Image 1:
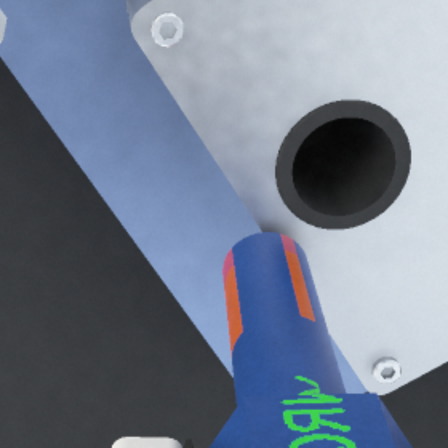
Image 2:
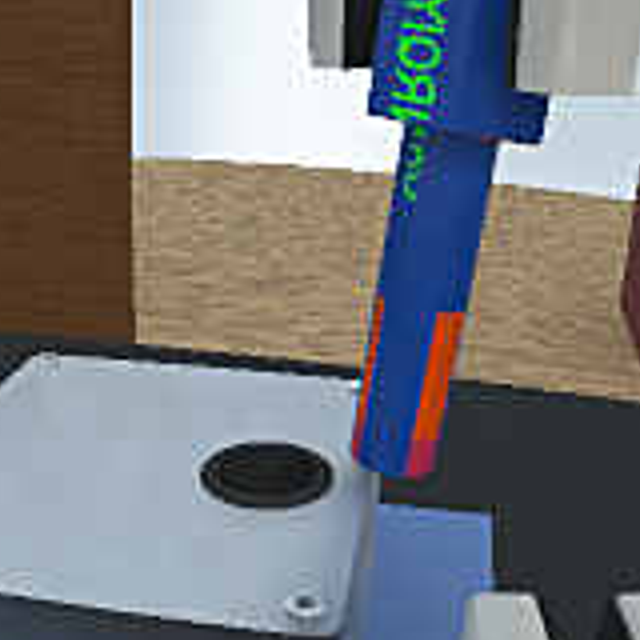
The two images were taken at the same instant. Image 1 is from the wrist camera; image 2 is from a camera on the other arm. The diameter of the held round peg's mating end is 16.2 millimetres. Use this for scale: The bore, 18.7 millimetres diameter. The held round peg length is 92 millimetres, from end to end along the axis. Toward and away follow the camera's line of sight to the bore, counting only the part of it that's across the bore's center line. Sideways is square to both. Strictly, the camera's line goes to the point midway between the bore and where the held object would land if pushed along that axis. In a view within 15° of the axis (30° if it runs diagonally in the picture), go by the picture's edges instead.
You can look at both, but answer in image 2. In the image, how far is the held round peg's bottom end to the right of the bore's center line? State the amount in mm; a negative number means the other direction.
23

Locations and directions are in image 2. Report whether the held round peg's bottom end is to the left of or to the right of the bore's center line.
right

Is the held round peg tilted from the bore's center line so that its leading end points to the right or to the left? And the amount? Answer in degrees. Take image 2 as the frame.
left, 5 degrees

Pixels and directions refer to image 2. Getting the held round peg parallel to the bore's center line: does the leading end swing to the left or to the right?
right

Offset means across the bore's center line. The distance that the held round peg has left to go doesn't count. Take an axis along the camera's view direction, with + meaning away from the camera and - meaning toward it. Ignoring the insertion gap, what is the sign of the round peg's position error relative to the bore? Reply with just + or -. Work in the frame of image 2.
+

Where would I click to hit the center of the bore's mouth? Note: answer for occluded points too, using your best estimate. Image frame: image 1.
[343, 167]

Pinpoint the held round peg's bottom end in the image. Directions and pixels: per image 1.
[265, 270]

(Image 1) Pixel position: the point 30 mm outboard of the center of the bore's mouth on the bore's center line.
[390, 224]

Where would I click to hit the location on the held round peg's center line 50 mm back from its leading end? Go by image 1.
[295, 425]

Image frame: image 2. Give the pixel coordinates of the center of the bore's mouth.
[267, 470]

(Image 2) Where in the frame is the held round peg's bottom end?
[391, 455]

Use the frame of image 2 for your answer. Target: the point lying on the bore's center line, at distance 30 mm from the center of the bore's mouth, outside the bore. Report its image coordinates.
[270, 313]

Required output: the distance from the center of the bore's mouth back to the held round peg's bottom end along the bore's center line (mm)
1 mm

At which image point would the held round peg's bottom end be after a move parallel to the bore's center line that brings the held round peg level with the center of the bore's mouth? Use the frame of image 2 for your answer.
[391, 460]

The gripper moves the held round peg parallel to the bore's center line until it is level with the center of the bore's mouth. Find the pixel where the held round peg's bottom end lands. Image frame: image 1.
[264, 268]

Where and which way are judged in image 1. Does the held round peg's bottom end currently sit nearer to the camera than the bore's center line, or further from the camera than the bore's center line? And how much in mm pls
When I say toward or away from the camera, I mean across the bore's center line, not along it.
further, 10 mm

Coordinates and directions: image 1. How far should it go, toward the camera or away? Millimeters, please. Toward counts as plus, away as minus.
+10 mm
